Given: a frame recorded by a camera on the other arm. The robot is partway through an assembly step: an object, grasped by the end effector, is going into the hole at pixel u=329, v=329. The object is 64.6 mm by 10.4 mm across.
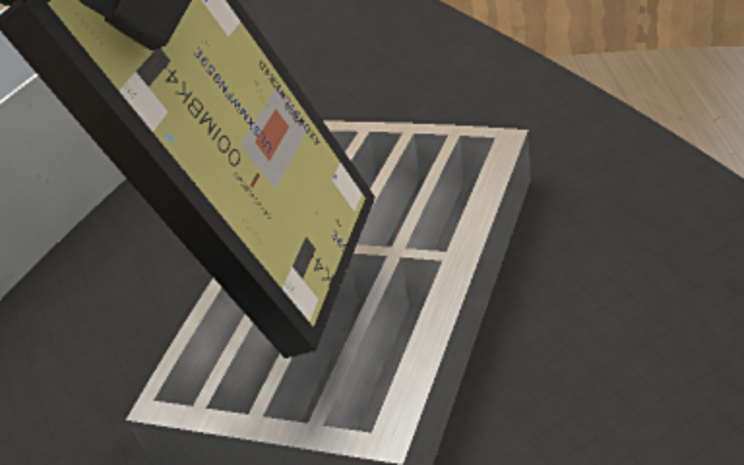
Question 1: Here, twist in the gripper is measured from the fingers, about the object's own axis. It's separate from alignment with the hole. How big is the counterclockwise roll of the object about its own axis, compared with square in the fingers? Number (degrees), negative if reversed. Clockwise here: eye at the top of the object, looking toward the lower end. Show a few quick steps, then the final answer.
Across its lower end, its midline runs from [324, 277] to [346, 270]
Square in the fingers, that would run from [327, 273] to [343, 275]
So it's rolled about 28° counterclockwise
Final answer: 28

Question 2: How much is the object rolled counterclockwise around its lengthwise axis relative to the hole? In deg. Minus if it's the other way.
4

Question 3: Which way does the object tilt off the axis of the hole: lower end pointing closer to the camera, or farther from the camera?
closer

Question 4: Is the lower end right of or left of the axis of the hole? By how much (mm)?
right, 5.9 mm

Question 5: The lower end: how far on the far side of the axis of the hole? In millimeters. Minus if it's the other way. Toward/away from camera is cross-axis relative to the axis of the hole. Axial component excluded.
9.8

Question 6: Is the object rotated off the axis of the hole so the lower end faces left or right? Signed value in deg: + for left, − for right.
-20

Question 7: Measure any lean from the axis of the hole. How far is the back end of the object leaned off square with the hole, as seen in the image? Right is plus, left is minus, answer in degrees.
-20°

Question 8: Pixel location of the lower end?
[335, 274]

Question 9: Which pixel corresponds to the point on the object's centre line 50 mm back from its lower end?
[233, 141]

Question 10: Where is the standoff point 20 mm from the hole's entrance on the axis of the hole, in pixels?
[314, 276]

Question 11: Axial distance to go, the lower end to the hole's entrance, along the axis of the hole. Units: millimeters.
11.0 mm

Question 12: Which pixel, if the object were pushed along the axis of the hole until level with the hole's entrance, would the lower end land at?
[342, 302]
